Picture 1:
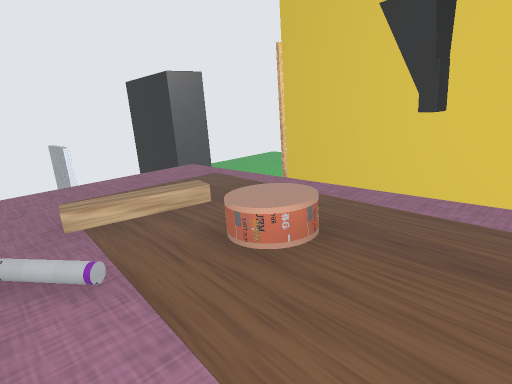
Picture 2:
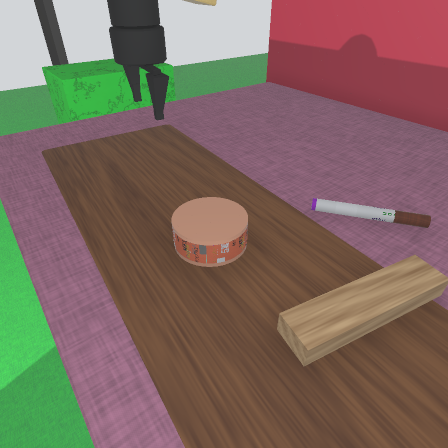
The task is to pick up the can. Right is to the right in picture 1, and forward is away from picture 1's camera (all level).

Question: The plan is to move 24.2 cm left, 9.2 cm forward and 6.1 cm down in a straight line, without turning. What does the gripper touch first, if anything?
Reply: Nothing
